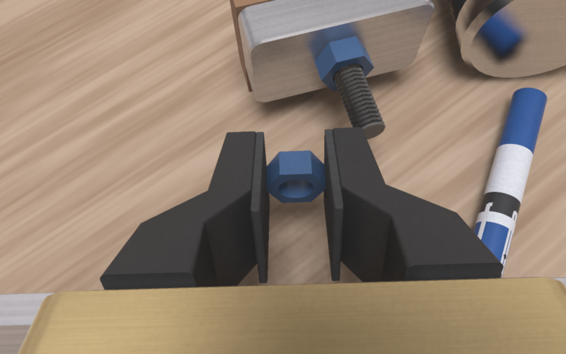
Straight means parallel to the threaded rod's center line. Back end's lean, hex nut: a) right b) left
b
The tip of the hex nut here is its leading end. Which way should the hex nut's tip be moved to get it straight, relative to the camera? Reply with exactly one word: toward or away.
toward
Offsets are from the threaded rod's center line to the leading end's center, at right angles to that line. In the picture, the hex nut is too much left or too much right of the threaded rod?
Too much left
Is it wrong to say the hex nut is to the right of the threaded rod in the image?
Yes
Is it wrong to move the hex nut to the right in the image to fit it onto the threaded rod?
No
